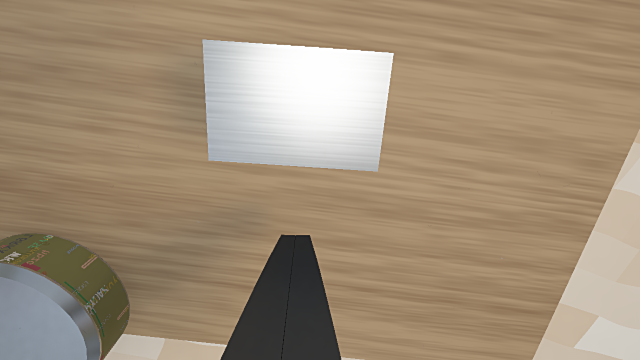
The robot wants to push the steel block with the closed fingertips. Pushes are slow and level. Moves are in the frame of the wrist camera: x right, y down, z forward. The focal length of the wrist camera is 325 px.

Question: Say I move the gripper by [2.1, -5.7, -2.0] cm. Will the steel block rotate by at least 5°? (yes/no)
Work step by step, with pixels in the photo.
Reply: The push goes from [296, 244] to [349, 101].
In the photo, it goes mostly up.
The center of mass is at [300, 101].
The push's line passes right of the center of mass.
Pushing up, right of the center of mass, turns it counterclockwise.
Answer: yes
